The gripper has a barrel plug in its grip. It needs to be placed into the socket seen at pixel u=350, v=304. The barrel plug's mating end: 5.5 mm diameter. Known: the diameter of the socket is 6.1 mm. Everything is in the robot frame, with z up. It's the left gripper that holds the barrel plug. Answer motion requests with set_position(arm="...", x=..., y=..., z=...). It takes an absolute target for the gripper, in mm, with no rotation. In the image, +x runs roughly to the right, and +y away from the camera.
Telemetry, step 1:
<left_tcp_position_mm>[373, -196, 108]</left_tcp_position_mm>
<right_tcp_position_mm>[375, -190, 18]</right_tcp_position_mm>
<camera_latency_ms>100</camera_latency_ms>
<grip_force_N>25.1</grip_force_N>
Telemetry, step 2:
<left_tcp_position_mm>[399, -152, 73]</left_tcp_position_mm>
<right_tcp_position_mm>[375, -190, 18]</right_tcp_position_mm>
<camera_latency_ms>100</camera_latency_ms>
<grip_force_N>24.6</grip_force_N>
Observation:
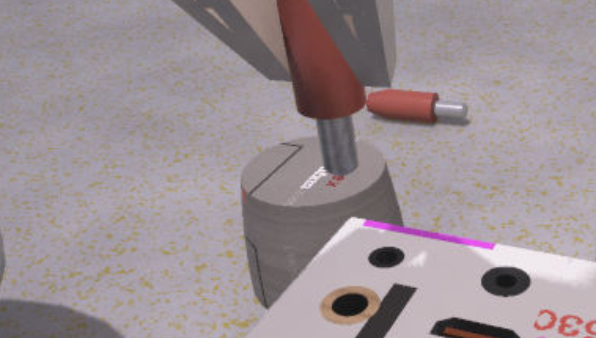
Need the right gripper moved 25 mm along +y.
set_position(arm="right", x=375, y=-165, z=18)
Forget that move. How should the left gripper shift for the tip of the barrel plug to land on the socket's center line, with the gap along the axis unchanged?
set_position(arm="left", x=398, y=-159, z=73)
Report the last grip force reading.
24.6 N
